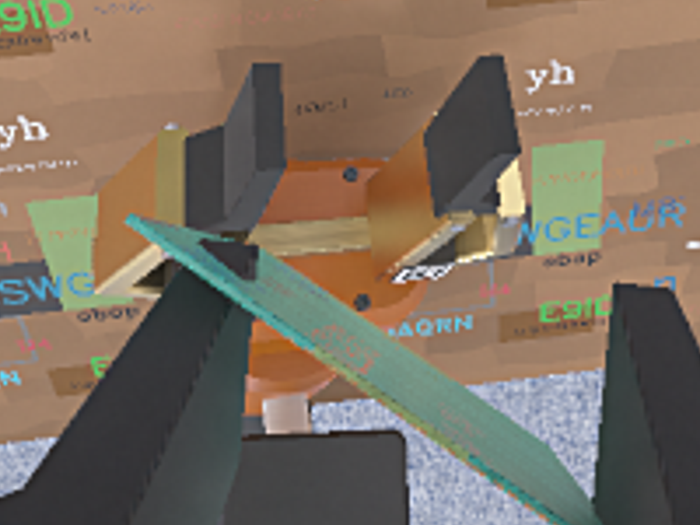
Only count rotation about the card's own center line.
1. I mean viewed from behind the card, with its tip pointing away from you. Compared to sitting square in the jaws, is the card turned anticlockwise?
no
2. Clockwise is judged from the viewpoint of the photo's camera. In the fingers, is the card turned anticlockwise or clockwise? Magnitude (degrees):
25° clockwise
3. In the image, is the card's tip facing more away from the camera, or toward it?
away
